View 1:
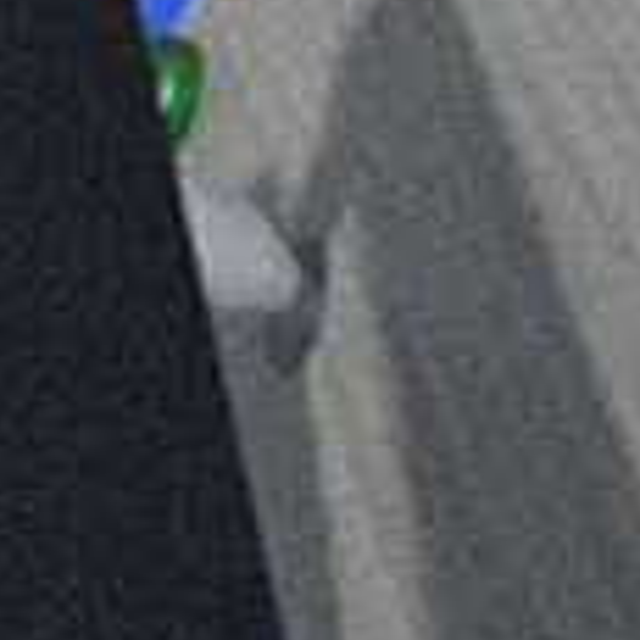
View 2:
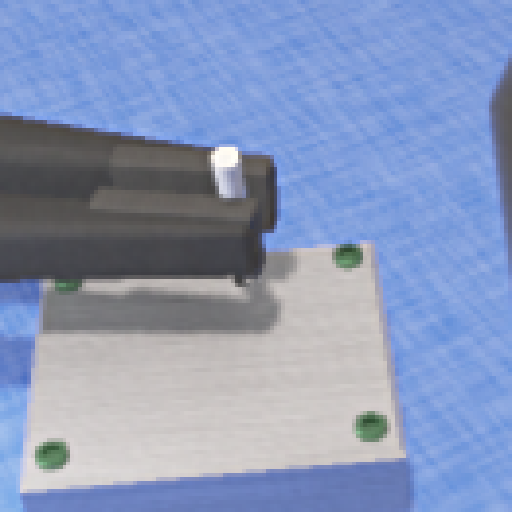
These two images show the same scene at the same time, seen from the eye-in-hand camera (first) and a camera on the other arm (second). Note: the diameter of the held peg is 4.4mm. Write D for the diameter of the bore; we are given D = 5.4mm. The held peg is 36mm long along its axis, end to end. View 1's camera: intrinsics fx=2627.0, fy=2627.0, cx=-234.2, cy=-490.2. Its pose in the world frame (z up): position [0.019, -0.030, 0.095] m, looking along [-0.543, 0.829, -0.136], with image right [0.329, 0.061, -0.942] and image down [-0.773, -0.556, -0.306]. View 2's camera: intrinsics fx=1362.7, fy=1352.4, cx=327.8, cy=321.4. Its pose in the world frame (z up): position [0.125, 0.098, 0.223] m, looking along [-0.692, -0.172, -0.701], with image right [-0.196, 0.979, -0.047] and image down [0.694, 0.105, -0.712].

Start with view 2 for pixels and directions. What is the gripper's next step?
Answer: Swing the held peg's rear end 3° right and 13° to the far side, pivoting on its tip. Move the held peg 0.9 mm left. Then push it straight in.
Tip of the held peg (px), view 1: (282, 285)
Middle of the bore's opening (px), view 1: (296, 306)
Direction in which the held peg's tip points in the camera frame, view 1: [0.84, 0.49, 0.24]
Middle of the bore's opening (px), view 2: (246, 278)
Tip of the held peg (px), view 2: (251, 276)
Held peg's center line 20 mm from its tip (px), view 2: (237, 213)
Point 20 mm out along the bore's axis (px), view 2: (236, 195)
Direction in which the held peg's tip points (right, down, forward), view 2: [0.07, 0.53, 0.85]
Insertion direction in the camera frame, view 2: [0.05, 0.71, 0.70]
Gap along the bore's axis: 0.4 mm
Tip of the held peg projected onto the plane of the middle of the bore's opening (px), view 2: (251, 278)
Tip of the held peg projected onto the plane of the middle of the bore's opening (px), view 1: (292, 287)
